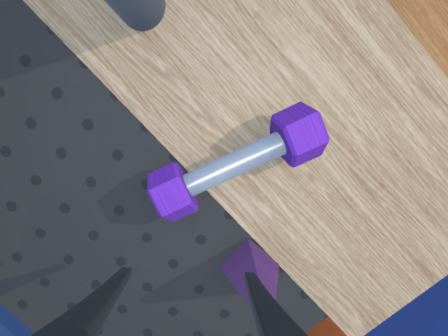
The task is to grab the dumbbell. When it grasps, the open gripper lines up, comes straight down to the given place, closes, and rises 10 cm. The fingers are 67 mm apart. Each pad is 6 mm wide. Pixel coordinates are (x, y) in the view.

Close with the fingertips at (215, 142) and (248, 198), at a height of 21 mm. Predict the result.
It's held firmly, and lifts cleanly.
